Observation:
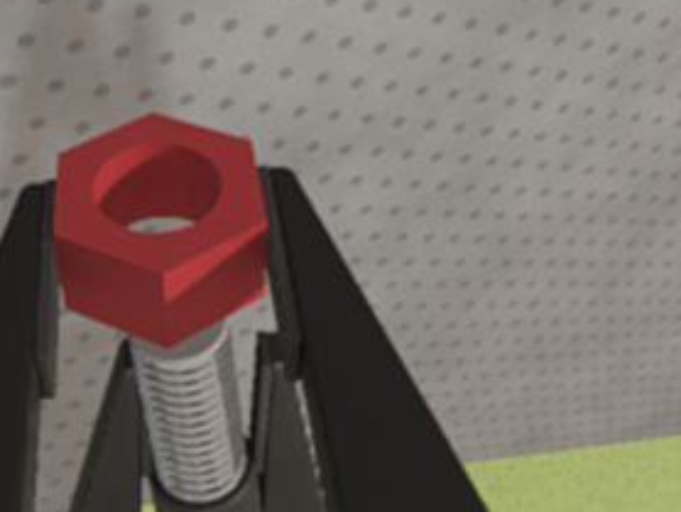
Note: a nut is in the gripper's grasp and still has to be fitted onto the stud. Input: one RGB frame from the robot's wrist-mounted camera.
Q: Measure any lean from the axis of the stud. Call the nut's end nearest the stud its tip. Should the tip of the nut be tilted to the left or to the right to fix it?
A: The tip should be tilted to the right.
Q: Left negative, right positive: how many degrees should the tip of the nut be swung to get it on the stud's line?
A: 4°
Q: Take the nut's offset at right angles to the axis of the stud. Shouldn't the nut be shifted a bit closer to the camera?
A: No
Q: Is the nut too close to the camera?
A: Yes.
